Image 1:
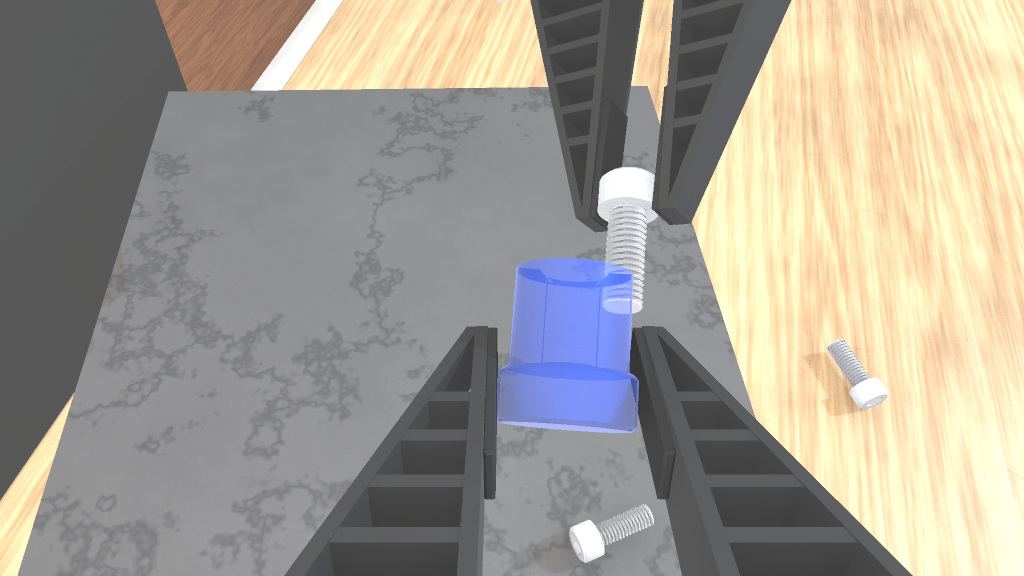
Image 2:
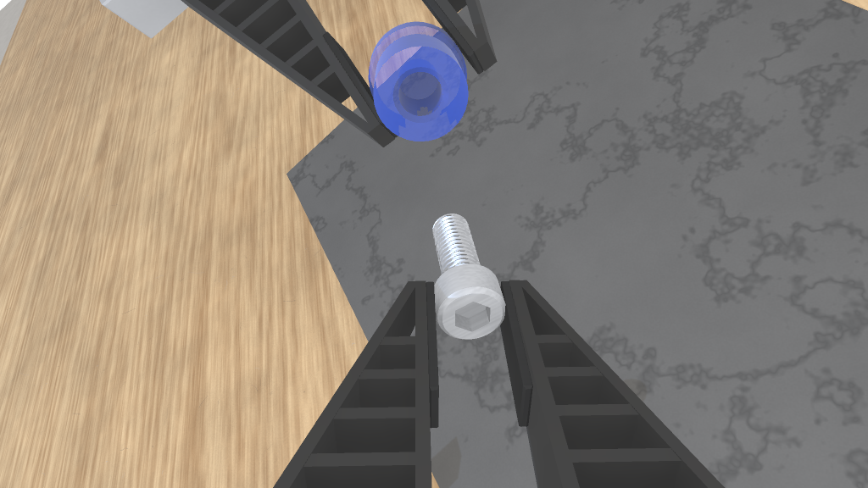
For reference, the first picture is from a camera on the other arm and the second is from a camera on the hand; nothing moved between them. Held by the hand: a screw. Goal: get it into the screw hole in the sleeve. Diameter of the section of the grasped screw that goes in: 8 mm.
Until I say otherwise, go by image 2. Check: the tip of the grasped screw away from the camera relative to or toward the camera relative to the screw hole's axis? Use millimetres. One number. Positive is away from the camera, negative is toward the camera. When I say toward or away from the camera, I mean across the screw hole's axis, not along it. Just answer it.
29
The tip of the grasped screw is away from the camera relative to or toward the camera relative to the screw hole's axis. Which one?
away
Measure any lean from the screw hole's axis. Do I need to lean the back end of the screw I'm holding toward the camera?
Yes.
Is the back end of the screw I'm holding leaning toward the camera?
No.
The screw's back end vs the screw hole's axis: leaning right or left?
right
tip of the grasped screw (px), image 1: (622, 307)
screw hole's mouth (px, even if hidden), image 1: (574, 273)
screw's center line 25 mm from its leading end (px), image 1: (629, 194)
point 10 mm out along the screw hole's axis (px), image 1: (578, 213)
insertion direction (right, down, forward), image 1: [-0.08, 0.97, -0.22]
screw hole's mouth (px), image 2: (420, 95)
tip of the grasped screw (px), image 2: (450, 228)
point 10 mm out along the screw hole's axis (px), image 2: (423, 108)
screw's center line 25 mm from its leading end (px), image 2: (469, 304)
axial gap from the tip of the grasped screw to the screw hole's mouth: 1 mm
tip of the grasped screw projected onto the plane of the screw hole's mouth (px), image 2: (450, 226)
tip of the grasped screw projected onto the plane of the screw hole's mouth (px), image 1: (622, 311)
